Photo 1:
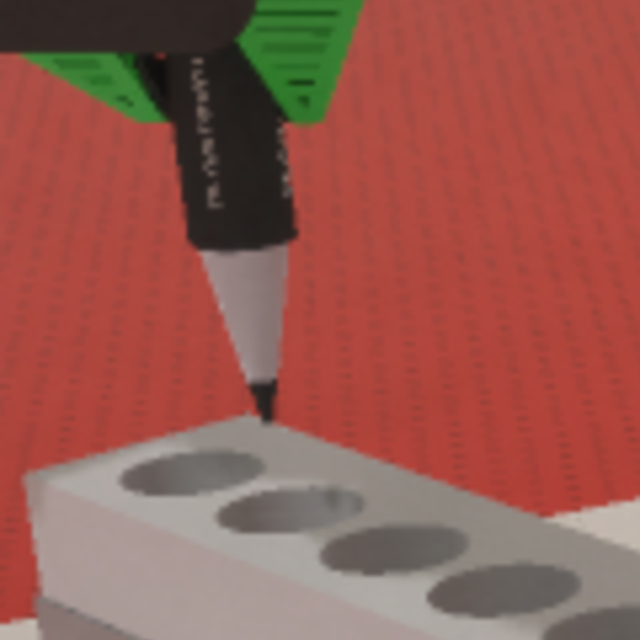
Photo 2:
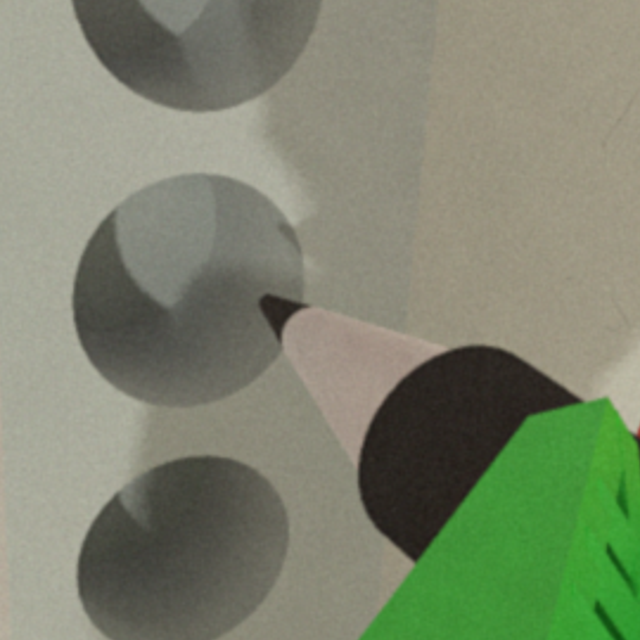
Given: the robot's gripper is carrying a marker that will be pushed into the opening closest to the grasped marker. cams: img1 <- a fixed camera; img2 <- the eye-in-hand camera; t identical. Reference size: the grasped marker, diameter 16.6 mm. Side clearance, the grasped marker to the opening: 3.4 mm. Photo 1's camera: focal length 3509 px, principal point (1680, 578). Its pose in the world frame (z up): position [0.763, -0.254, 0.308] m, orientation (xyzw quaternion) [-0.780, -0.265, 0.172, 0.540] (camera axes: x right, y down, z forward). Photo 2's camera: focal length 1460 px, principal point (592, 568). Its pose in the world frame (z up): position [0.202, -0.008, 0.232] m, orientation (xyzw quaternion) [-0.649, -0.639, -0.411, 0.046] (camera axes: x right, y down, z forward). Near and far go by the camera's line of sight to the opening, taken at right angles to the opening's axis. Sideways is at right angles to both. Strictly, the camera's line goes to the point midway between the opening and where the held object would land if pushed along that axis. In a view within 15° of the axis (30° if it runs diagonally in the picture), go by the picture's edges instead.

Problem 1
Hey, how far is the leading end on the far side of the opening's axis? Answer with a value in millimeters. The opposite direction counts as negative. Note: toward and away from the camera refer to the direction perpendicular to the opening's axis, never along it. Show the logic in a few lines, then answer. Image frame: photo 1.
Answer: Photo 1: leading end at (267, 422), opening at (290, 510)
Photo 2: leading end at (267, 303), opening at (194, 294)
Let g be the gap along the axis, d the offset away from photo 1's camera, and s the offset to the right in photo 1
s ≈ -1.7 mm
In photo 1 it looks 14.8 mm out along the axis: 0.95 g + 0.32 d = 14.8
In photo 2 it looks -3.6 mm across the axis (down is positive): -0.98 d - 0.19 s = -3.6
Solving: g = 14.2 mm, d = 4.0 mm
=> +4.0
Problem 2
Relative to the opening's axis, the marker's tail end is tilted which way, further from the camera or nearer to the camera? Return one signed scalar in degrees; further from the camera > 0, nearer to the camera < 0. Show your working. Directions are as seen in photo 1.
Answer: If it were straight, the marker would be seen about 73° from end-on
It's seen about 73° from end-on
Its tail end leans 73 - 73 = 0°
=> 0
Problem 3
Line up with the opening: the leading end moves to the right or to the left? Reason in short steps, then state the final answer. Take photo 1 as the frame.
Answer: Leading end at (267, 422), opening at (290, 510)
Gap along the axis ≈ 14.2 mm
Pushed straight in, it lands at (278, 503)
Its miss has a component of 11.2 px to the left
Scale that way ≈ 6.45 px/mm
Offset = 11.2 / 6.45 = 1.7 mm
=> Right
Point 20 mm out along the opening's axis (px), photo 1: (275, 395)
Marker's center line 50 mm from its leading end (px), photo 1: (228, 127)
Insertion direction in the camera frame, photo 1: [-0.02, 0.93, 0.36]
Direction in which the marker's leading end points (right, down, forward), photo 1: [-0.02, 0.93, 0.36]
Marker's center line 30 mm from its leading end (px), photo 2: (445, 441)
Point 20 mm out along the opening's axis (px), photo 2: (289, 373)
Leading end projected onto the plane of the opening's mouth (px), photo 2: (200, 251)
